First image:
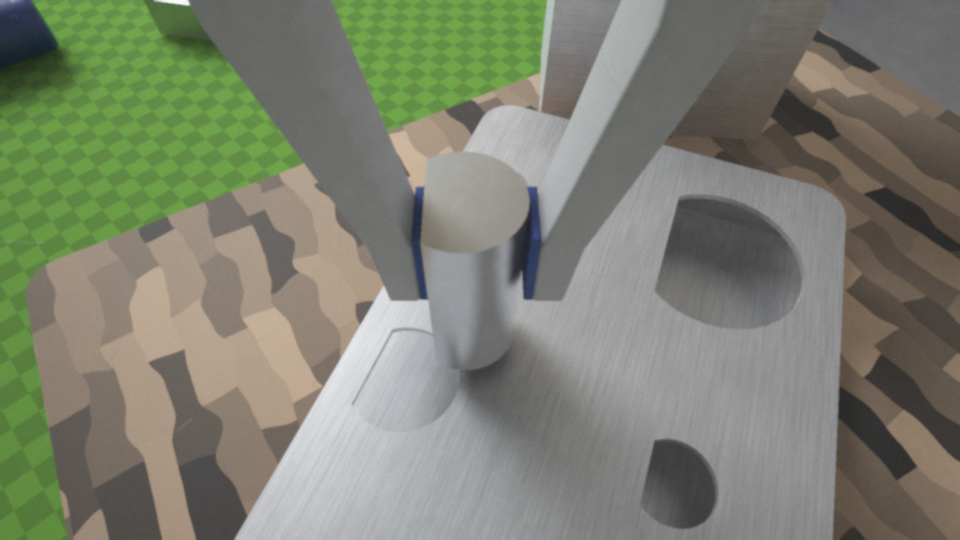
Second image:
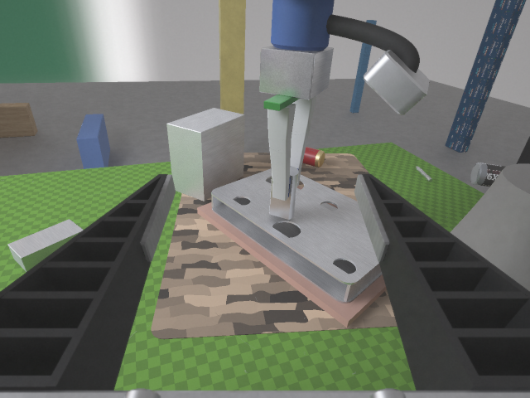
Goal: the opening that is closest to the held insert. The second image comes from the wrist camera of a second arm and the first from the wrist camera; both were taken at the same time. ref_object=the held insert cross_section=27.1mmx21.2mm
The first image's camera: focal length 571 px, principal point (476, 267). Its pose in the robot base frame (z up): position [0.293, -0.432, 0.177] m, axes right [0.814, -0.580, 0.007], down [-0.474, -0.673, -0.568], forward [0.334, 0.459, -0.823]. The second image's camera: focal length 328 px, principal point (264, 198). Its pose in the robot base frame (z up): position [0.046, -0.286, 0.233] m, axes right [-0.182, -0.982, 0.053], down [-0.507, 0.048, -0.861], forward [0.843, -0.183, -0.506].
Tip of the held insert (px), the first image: (465, 324)
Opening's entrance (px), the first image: (403, 376)
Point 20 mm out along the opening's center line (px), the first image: (395, 342)
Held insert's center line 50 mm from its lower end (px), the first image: (462, 204)
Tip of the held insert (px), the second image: (281, 213)
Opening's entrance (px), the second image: (286, 228)
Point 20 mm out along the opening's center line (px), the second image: (288, 212)
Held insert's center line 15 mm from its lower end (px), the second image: (282, 201)
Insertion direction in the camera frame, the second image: [-0.05, 0.86, 0.51]
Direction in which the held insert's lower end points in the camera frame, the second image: [-0.05, 0.86, 0.51]
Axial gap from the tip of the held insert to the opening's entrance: 5.6 mm
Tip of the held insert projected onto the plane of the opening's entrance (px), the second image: (281, 217)
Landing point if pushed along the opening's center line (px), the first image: (466, 334)
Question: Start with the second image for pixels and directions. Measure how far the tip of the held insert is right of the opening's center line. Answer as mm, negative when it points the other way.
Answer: -6.8
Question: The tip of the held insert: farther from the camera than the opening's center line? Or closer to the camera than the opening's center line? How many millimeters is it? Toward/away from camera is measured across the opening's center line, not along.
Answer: Farther, 20.1 mm
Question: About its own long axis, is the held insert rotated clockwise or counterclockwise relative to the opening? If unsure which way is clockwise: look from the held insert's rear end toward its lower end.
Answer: Counterclockwise
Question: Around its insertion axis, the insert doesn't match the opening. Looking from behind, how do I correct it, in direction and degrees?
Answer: Clockwise by 22°
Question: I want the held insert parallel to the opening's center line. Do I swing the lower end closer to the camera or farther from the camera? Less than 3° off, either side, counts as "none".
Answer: none
